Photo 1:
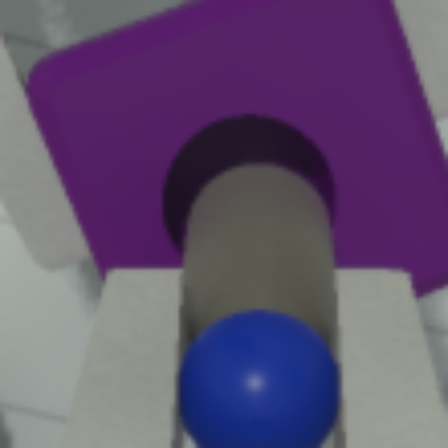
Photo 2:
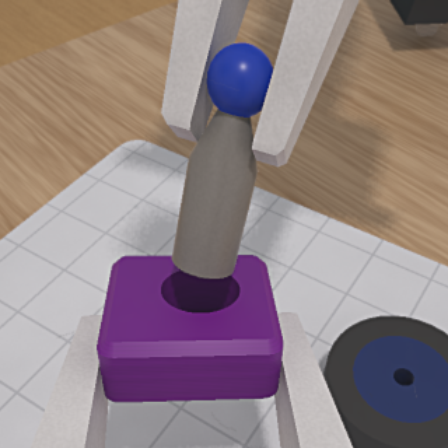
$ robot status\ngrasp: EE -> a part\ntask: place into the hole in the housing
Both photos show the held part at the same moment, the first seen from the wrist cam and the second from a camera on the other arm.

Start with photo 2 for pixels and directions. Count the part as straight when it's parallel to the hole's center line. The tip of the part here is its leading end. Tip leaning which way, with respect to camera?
Toward the camera.

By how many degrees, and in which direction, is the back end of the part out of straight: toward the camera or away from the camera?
7°, away from the camera

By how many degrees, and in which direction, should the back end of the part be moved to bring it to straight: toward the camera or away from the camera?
7°, toward the camera

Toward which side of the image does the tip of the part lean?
Left

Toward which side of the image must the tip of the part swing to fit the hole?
Right

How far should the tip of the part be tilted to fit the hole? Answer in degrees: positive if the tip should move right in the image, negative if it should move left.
+11°

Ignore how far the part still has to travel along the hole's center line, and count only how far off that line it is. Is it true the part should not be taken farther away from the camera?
Yes
